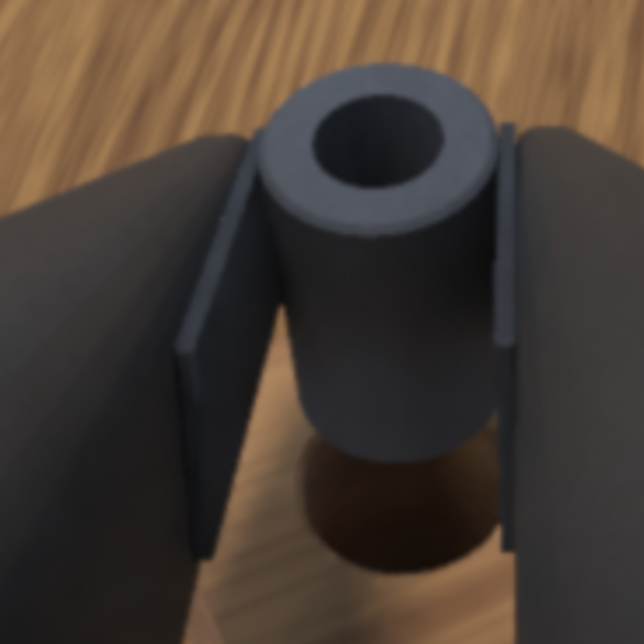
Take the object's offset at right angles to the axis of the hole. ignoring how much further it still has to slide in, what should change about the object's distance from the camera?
make it closer
